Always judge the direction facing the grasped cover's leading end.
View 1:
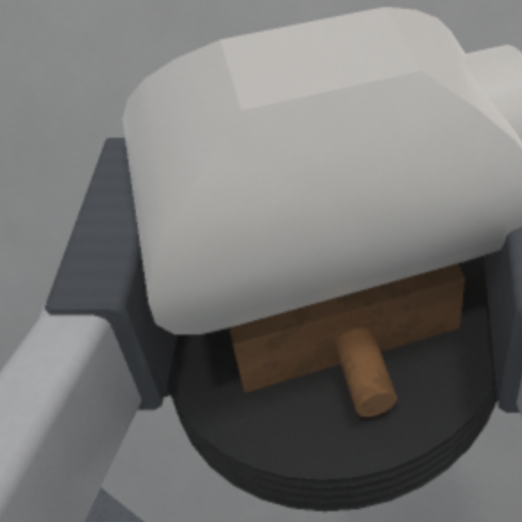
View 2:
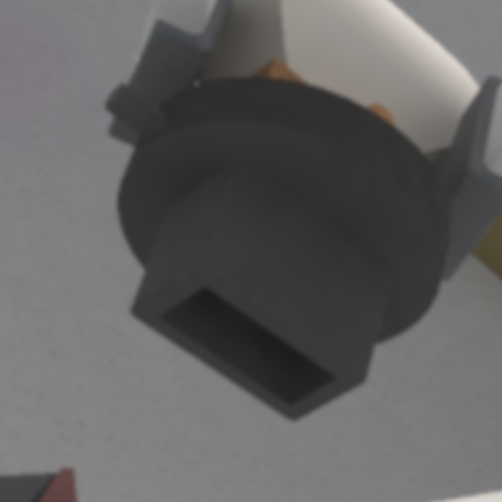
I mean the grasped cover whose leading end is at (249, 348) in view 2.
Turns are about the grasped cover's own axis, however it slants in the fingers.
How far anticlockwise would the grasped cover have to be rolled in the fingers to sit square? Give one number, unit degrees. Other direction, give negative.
19
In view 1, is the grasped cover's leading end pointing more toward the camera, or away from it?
Away
